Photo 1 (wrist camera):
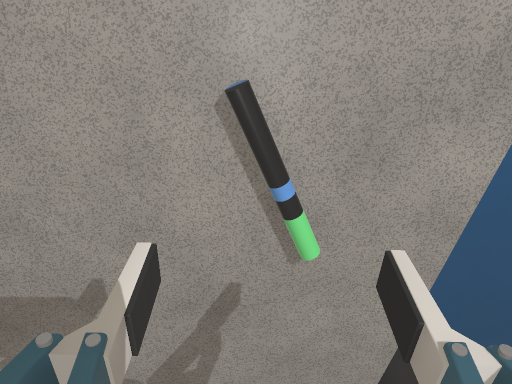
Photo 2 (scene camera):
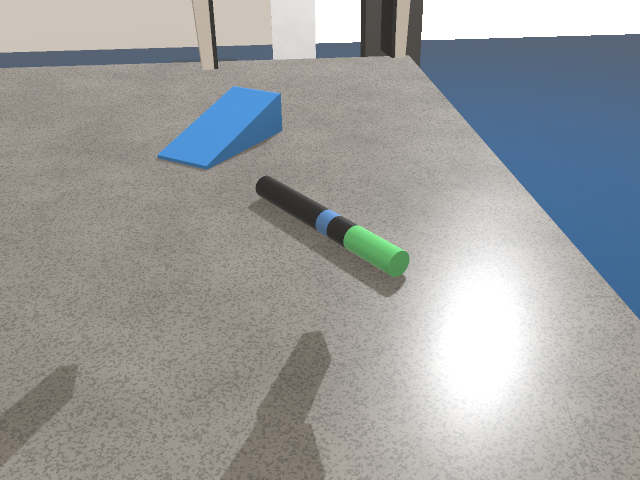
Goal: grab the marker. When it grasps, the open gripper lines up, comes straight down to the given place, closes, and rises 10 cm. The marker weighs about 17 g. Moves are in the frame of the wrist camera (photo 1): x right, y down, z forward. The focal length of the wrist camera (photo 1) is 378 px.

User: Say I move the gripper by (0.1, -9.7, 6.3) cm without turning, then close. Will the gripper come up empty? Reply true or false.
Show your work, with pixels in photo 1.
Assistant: Open fingertips: (187, 84) and (349, 90)
Their height above the table: 0.5 cm
Way in: clear.
The fingers overlap it by 1.1 cm from their tips.
Width at the pads: 2.0 cm
Once gripped, the pads press on it head-on.
Weight: about 17 g
Center of mass: (278, 180), 6.6 cm horizontally from the middle of where it's gripped
The pads can hold that.
Answer: false
